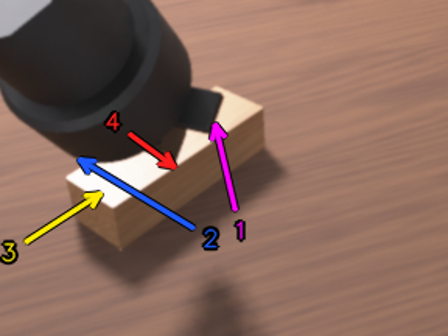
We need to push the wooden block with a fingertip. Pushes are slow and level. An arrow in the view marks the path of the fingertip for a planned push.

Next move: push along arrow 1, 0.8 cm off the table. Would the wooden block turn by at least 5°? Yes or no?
Yes
